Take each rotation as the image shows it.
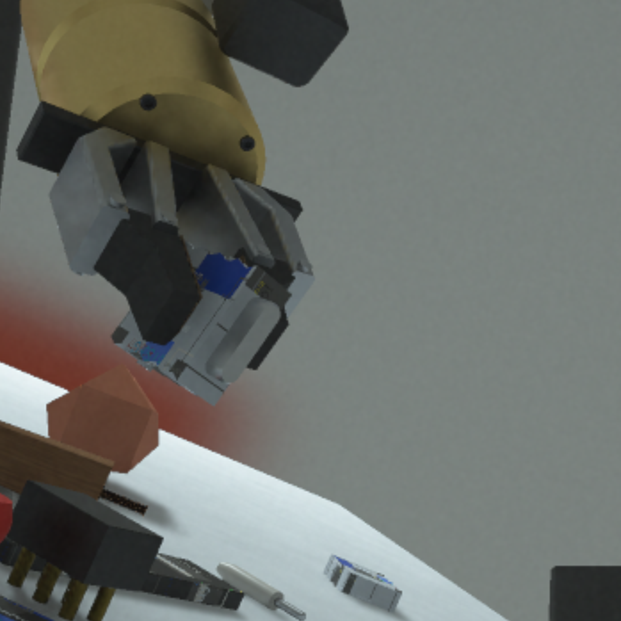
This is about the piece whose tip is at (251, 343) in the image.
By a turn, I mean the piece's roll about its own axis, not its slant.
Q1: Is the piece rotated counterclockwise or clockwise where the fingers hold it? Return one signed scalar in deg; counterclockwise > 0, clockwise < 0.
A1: -19

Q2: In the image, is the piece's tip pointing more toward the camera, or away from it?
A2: Toward
